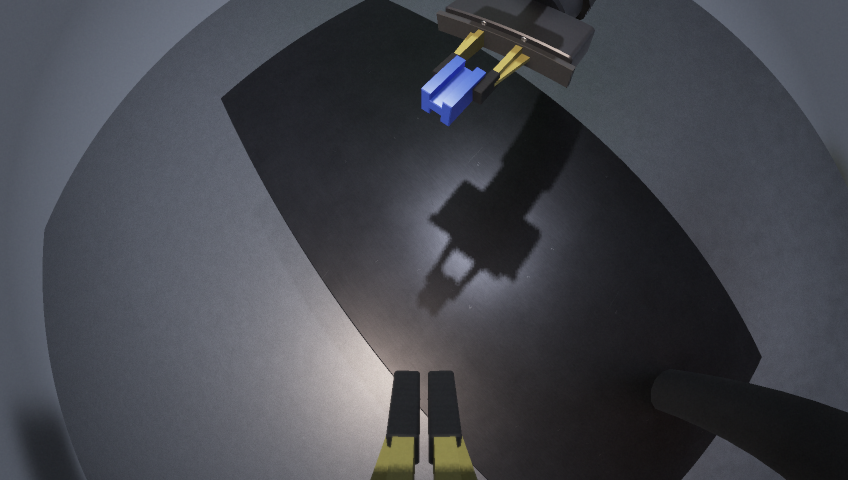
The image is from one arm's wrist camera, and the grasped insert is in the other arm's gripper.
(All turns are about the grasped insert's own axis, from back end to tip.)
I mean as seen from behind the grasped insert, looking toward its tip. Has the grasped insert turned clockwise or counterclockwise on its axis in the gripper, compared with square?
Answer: counterclockwise

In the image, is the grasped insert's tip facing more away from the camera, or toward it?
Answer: toward

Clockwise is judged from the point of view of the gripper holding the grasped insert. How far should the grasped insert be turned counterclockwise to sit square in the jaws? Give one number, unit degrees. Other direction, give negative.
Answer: -9.9
